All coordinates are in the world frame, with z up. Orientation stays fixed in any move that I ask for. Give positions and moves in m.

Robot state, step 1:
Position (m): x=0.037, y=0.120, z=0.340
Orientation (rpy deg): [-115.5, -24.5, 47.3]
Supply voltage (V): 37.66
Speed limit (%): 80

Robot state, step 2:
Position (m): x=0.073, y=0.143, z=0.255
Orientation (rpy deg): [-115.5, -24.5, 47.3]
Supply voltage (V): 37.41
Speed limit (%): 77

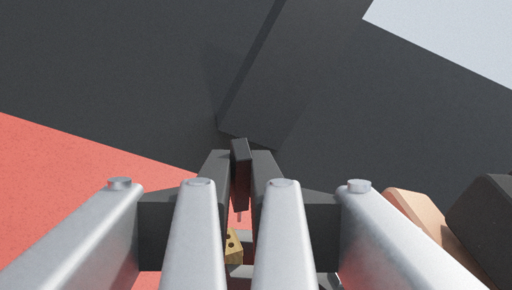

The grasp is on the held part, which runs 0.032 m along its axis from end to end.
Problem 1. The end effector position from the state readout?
x=0.073, y=0.143, z=0.255
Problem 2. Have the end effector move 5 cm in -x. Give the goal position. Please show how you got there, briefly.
Now at x=0.073, y=0.143, z=0.255
Move by x=-0.050, y=0.000, z=0.000
x: 0.073 - 0.050 = 0.023
y: 0.143 + 0.000 = 0.143
z: 0.255 + 0.000 = 0.255
Final answer: x=0.023, y=0.143, z=0.255
